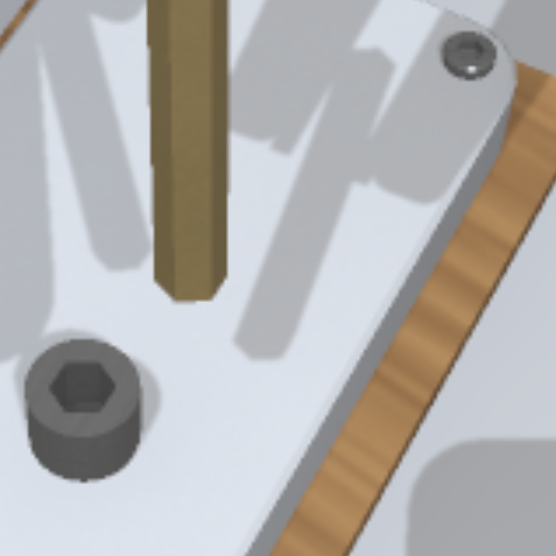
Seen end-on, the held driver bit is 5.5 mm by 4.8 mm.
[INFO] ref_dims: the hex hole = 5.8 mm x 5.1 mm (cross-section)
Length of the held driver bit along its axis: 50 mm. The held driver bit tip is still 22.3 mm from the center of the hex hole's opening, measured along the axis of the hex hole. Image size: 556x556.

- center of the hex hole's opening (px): [82, 387]
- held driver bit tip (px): [191, 281]
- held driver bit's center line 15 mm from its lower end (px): [189, 134]
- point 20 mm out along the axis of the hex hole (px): [76, 249]
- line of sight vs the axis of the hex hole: 32 degrees
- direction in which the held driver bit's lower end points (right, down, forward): [0.03, 0.63, 0.78]
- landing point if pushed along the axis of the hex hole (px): [185, 434]
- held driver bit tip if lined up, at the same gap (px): [75, 231]

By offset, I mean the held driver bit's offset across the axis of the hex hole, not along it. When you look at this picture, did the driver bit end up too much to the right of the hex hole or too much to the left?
right

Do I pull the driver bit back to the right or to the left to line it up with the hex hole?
left

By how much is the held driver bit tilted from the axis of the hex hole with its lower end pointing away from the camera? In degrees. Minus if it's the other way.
-8

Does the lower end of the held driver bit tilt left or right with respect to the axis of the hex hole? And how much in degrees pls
1 degree right

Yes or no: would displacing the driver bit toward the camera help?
No

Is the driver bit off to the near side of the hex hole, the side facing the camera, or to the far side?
near
